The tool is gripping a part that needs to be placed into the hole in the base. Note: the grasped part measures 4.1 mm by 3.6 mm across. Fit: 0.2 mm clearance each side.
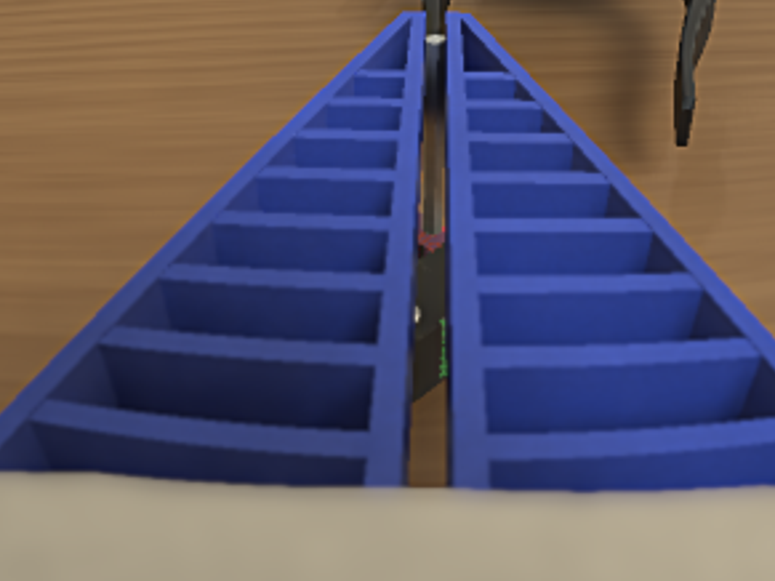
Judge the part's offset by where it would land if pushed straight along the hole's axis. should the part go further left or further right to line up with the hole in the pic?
further left
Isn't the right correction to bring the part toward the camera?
Yes
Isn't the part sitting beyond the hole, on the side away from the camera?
Yes
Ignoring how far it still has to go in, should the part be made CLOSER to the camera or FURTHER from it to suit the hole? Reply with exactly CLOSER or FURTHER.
CLOSER
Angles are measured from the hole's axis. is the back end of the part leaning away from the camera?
yes
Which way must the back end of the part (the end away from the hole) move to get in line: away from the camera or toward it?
Toward it
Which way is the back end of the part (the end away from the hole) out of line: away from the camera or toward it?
Away from the camera
